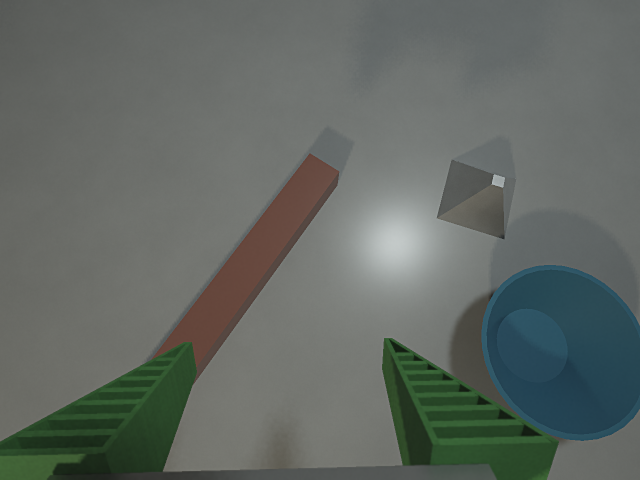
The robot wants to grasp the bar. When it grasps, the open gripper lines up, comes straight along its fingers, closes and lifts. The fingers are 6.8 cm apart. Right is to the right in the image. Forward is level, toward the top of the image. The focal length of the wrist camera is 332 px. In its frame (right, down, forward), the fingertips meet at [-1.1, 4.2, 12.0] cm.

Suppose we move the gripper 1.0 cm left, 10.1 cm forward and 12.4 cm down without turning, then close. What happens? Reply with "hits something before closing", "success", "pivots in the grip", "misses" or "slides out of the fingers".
pivots in the grip
